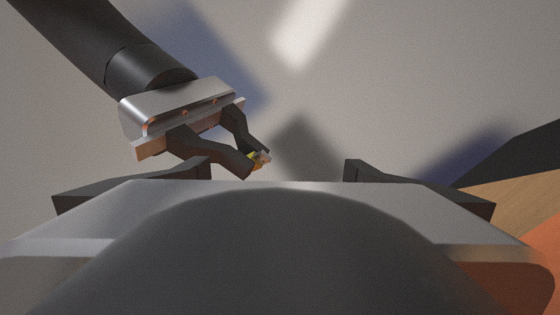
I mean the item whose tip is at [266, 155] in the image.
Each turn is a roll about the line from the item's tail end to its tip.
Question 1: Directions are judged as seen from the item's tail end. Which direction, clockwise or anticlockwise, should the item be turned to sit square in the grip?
Anticlockwise

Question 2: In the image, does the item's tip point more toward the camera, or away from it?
Toward

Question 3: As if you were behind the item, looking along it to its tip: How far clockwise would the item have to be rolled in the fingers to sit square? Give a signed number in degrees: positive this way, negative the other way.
-17

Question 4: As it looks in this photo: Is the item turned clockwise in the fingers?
No
